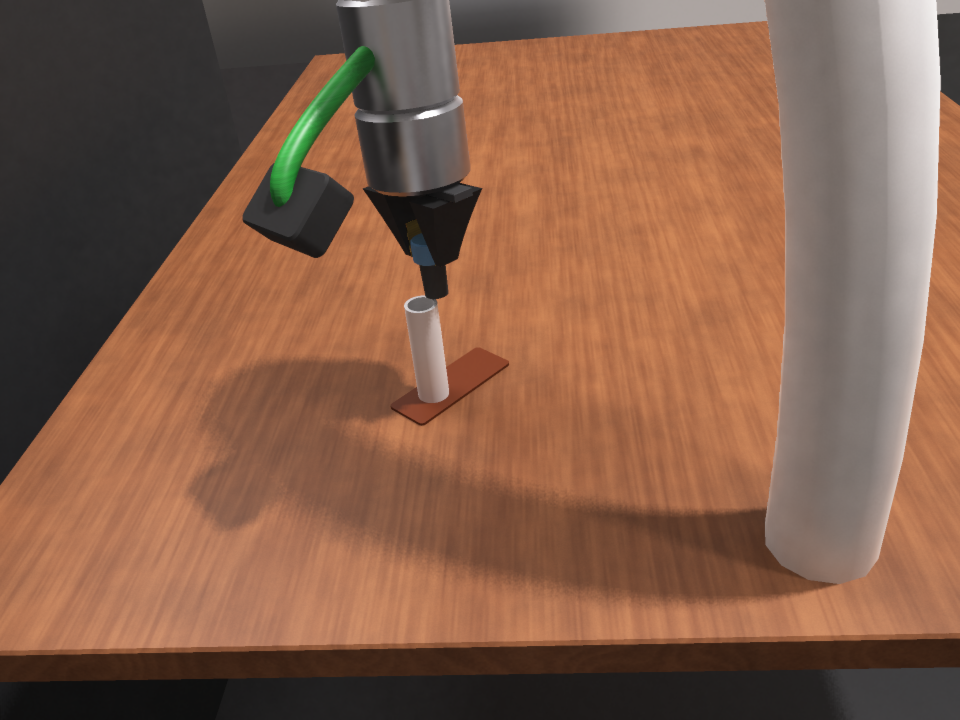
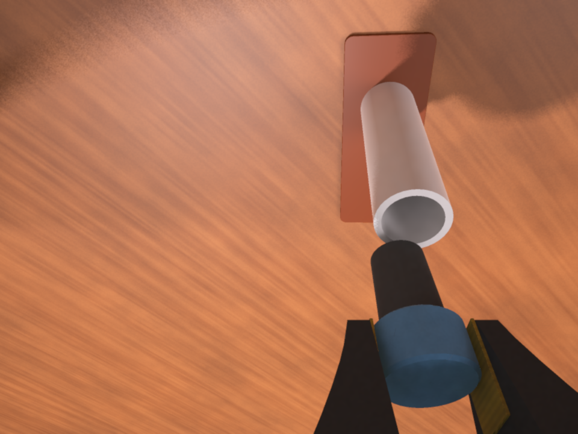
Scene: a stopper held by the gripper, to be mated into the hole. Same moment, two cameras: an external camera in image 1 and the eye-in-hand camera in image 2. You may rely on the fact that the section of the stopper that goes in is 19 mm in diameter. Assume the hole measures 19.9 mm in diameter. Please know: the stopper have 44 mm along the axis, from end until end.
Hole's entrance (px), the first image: (420, 304)
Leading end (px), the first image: (436, 293)
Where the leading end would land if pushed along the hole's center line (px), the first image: (437, 298)
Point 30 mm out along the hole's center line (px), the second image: (428, 292)
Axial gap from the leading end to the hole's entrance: 3.7 mm

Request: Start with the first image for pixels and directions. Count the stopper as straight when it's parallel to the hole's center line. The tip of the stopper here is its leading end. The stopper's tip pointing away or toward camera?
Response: toward

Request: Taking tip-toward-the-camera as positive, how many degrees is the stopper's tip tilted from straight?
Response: 5 degrees
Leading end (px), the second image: (396, 258)

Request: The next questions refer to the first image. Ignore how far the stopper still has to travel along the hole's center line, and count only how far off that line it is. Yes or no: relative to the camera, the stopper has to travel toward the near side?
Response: Yes

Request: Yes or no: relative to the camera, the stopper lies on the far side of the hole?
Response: Yes
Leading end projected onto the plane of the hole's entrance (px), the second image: (395, 251)

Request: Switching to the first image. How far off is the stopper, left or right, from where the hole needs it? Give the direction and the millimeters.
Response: 12.8 mm right

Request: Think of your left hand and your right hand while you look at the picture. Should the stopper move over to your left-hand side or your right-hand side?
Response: It should move over to the left-hand side.
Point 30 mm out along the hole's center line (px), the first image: (415, 268)
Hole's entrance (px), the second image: (412, 221)
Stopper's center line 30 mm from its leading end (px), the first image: (431, 256)

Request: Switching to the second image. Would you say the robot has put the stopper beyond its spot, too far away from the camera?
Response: Yes

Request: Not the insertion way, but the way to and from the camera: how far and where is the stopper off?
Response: 11.9 mm too far from the camera

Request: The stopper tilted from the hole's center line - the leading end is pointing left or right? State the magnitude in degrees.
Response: Left, 4 degrees

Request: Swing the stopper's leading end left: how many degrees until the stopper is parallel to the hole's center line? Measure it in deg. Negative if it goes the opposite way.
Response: -4
